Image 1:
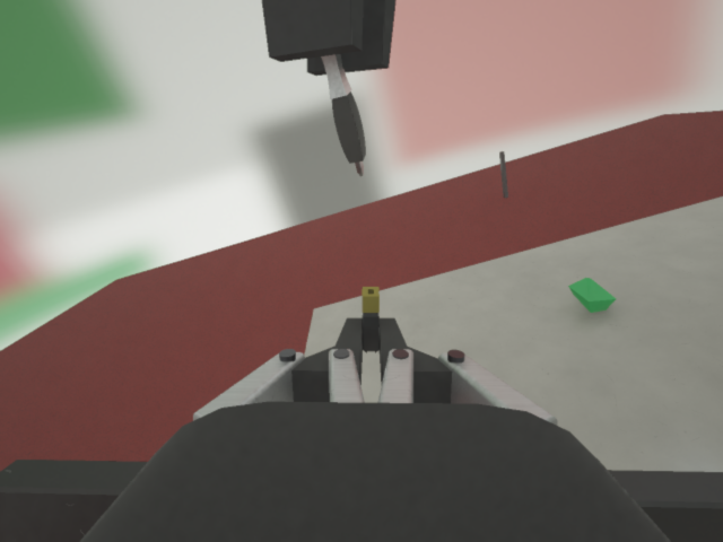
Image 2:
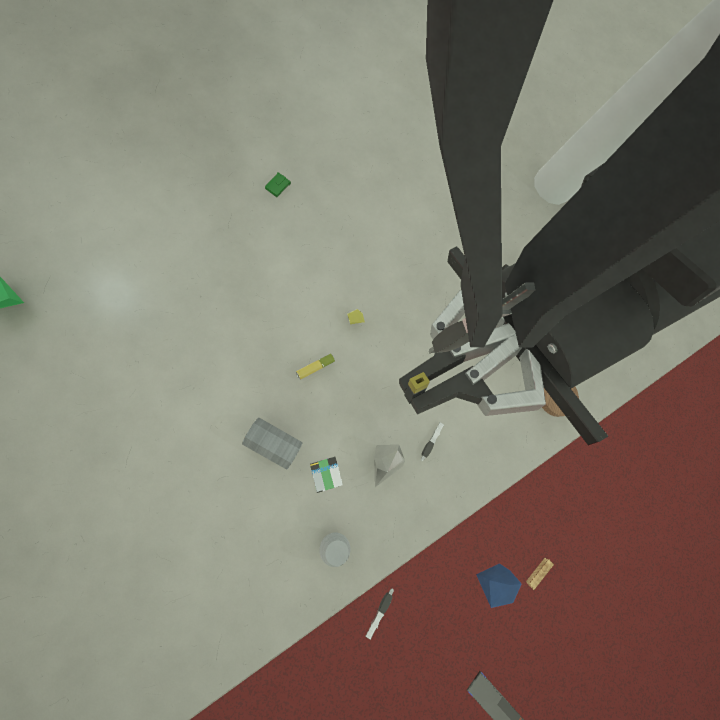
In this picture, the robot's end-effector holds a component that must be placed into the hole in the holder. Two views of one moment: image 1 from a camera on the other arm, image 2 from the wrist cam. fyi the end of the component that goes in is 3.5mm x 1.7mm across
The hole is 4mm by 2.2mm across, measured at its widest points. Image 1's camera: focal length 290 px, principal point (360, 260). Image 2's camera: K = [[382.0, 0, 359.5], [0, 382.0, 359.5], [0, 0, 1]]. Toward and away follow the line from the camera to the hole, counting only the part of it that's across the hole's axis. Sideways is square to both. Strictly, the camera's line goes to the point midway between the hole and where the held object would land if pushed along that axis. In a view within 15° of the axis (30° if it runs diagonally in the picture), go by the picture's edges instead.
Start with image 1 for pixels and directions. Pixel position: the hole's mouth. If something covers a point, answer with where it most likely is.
(370, 291)
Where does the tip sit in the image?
(361, 175)
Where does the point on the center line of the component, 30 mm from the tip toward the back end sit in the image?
(334, 69)
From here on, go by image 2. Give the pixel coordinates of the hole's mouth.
(419, 380)
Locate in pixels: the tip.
(430, 352)
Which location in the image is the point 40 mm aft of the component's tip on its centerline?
(508, 302)
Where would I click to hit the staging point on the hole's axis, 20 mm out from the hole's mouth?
(427, 363)
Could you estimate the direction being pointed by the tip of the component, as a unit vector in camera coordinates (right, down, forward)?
[-0.41, 0.34, 0.85]
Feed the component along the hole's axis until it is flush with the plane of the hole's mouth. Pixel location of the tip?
(414, 389)
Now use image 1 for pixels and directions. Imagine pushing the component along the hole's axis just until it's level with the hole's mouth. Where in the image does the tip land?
(363, 286)
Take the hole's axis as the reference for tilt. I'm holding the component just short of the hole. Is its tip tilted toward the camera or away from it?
Away from the camera.
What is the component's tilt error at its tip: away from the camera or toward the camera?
The tip is off by 19° away from the camera.
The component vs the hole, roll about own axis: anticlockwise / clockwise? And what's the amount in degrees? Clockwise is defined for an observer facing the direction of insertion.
Hard to tell from this view: probably between 16 degrees clockwise and 17 degrees anticlockwise. A closer look or another angle would help.
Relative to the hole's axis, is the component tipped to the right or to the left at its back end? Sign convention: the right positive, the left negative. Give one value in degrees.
-13
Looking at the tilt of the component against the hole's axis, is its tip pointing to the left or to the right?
right
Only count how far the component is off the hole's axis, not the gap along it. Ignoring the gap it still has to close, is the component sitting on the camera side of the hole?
No
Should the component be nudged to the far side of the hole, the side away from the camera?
No
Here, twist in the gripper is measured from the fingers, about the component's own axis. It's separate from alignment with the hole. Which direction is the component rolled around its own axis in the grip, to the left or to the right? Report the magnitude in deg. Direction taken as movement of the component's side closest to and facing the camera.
Unclear from this view: probably between 10 degrees left and 24 degrees right. A closer look or another angle would help.
